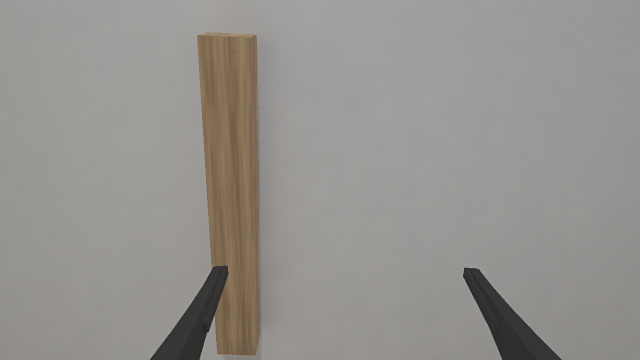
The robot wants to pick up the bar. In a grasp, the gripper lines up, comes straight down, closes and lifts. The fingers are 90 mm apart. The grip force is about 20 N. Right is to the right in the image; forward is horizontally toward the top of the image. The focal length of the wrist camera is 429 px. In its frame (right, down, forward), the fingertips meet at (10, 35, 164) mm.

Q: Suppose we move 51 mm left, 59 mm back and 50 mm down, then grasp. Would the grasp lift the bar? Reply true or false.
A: true

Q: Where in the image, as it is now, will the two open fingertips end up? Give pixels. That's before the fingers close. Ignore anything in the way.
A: (162, 308) and (327, 309)

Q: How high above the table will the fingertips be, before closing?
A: 5 mm

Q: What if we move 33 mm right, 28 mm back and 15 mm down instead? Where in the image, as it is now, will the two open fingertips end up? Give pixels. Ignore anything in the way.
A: (316, 303) and (521, 305)

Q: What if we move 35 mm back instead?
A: (235, 341) and (452, 343)

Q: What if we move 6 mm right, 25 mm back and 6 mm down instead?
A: (250, 311) and (465, 313)

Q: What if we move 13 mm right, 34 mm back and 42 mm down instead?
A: (276, 278) and (454, 279)

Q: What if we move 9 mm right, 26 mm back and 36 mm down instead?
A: (265, 271) and (452, 273)

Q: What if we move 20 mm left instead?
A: (176, 269) and (411, 271)

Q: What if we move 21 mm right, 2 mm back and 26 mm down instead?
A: (287, 239) and (491, 241)
